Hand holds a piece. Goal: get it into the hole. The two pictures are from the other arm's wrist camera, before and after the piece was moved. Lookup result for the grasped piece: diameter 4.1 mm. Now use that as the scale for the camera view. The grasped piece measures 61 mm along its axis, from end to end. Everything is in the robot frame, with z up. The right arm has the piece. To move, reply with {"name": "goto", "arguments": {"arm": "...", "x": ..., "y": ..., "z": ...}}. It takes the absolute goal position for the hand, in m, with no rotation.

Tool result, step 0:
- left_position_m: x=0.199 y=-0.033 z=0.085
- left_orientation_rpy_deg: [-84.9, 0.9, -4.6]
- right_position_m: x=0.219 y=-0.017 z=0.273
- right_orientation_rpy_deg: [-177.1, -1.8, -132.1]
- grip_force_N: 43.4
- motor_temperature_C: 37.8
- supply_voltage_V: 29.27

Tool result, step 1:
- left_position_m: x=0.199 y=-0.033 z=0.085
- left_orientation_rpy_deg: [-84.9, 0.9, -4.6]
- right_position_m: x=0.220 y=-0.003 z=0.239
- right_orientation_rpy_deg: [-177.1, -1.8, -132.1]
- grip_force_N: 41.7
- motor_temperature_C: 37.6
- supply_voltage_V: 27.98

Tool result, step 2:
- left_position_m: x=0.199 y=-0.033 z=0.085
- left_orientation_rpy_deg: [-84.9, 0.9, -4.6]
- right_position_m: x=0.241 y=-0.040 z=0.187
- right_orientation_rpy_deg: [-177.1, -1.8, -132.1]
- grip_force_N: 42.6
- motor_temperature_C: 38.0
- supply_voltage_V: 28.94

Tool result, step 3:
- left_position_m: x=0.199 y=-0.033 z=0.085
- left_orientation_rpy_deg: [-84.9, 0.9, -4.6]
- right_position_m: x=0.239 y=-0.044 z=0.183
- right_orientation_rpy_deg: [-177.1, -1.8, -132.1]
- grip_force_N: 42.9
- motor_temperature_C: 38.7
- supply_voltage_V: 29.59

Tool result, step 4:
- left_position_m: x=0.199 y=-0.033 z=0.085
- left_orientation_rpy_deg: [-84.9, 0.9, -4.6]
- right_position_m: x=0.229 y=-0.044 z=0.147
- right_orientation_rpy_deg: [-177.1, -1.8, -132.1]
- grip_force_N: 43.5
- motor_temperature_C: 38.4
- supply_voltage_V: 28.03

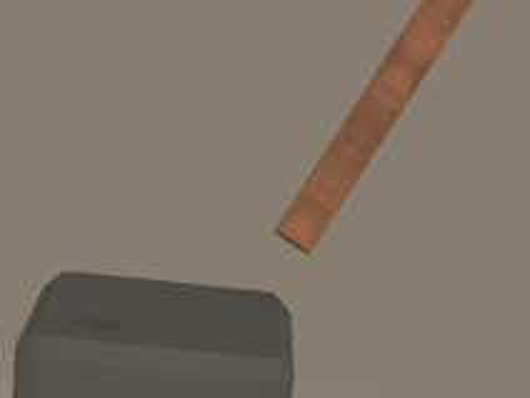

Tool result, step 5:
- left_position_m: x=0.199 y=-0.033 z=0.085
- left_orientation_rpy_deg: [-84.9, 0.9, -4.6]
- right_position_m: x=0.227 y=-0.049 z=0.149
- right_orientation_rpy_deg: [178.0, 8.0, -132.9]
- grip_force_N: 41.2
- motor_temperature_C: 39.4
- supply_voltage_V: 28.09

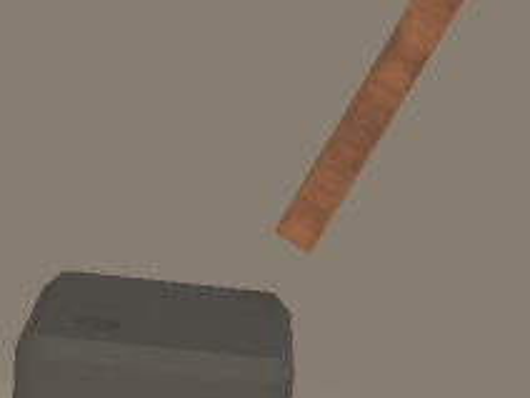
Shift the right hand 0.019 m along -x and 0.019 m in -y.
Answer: {"name": "goto", "arguments": {"arm": "right", "x": 0.208, "y": -0.068, "z": 0.149}}
